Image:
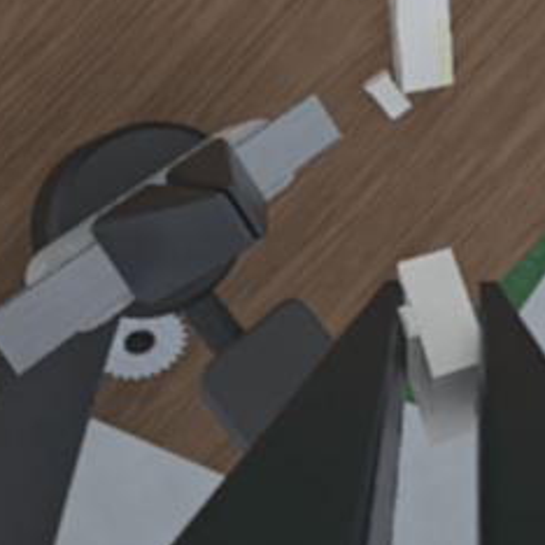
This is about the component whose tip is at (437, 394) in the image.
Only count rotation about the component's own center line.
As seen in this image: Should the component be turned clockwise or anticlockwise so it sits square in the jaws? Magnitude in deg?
Clockwise, 20 degrees
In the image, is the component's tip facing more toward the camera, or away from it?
Away
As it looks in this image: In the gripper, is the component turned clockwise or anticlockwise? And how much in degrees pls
Anticlockwise, 20 degrees
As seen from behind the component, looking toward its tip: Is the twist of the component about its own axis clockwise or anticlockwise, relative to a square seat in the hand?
Anticlockwise
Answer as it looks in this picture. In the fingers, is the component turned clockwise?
No
